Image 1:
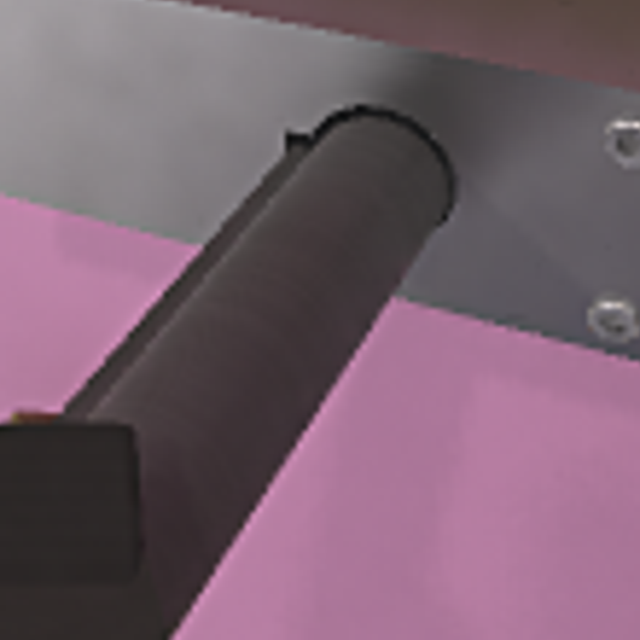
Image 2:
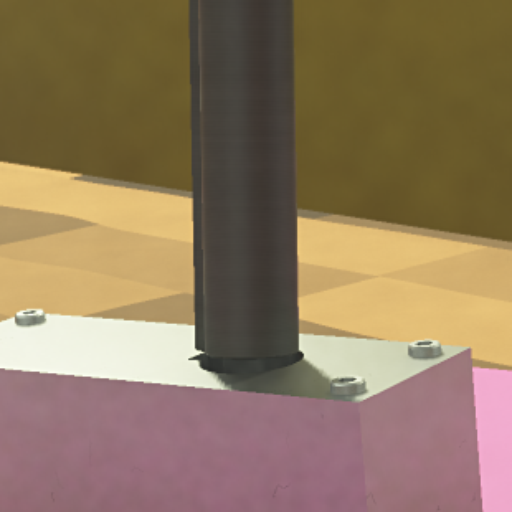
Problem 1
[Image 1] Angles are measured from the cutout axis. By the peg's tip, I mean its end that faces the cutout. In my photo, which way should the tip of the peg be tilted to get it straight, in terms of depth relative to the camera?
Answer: Toward the camera

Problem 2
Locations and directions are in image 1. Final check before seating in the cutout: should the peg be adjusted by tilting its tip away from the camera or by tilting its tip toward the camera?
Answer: It should be adjusted by tilting its tip 7° toward the camera.

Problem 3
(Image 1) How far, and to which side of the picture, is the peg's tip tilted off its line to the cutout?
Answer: 3° to the right
